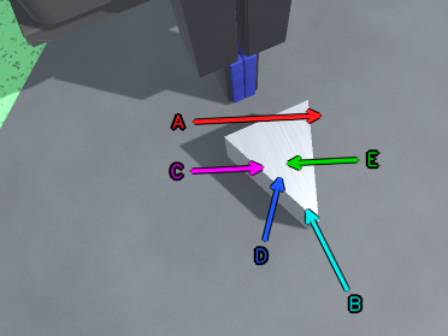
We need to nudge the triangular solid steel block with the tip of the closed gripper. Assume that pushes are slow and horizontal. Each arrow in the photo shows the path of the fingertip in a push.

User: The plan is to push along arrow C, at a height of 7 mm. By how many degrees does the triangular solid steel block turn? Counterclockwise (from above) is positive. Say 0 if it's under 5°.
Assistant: -22
